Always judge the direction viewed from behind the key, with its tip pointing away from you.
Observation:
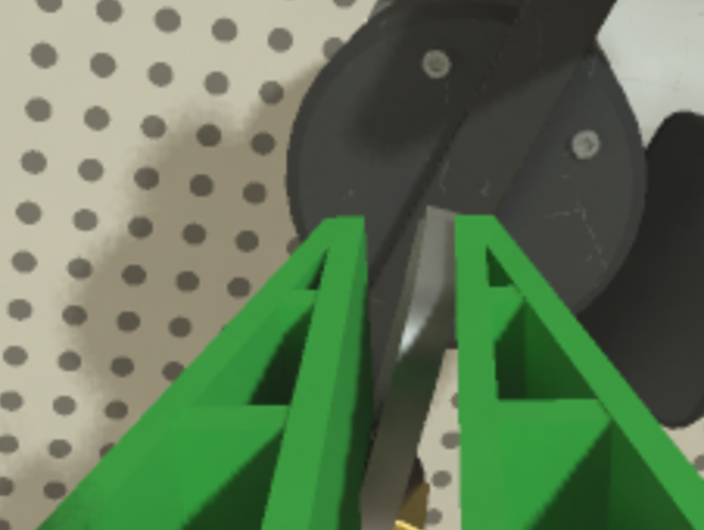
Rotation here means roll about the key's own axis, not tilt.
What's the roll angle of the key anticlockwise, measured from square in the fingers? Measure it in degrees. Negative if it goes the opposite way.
-16
